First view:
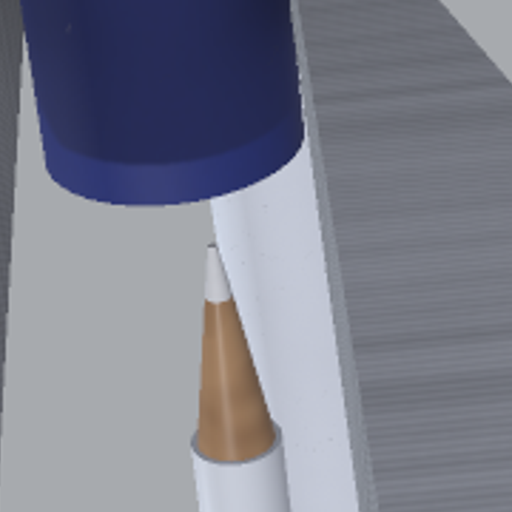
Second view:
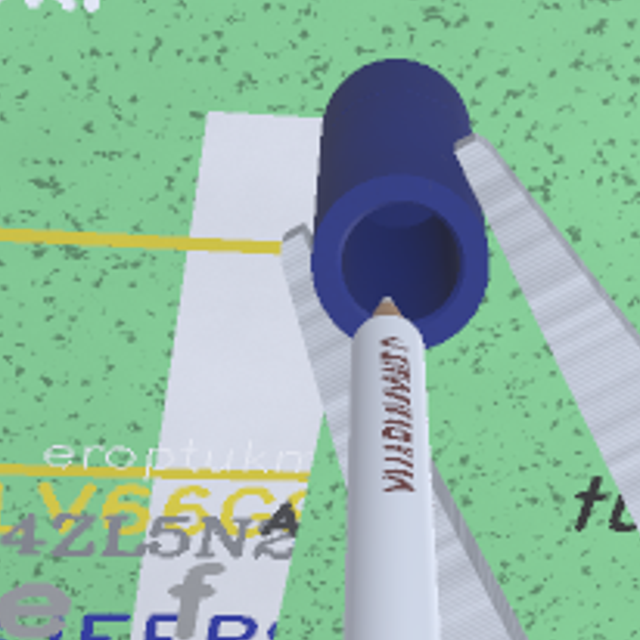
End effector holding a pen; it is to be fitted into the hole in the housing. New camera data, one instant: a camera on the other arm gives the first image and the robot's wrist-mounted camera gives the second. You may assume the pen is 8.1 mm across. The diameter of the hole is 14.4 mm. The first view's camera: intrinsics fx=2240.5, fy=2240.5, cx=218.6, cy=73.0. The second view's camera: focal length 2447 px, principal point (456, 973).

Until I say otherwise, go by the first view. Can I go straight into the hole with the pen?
Yes. It's lined up and straight, so push it straight in.
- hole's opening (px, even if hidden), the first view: (174, 144)
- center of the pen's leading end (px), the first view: (212, 245)
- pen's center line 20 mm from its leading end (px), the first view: (237, 443)
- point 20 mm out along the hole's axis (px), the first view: (201, 349)
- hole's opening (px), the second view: (400, 265)
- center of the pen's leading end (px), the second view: (386, 299)
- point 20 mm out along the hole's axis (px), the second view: (402, 314)
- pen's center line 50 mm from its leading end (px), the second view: (389, 444)
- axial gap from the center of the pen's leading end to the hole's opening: 10 mm
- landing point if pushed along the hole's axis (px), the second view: (386, 276)
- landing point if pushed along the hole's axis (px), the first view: (199, 143)

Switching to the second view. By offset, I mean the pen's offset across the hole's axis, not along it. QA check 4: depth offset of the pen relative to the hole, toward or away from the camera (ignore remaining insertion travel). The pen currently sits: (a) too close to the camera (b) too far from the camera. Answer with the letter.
b

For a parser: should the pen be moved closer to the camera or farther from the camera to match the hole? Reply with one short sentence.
It should be moved closer to the camera.
